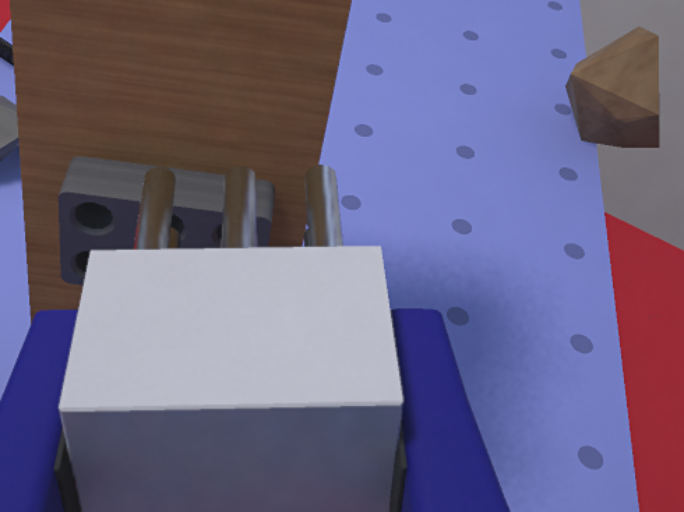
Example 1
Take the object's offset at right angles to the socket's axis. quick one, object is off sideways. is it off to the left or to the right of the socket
to the right
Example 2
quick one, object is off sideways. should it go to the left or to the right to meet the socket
to the left
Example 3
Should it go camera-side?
No.
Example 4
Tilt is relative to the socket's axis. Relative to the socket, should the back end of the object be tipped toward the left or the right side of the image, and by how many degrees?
Toward the left side, 4 degrees
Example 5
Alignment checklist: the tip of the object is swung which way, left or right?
left
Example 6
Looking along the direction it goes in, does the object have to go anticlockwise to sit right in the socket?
No
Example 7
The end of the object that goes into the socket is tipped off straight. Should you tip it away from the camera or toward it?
toward
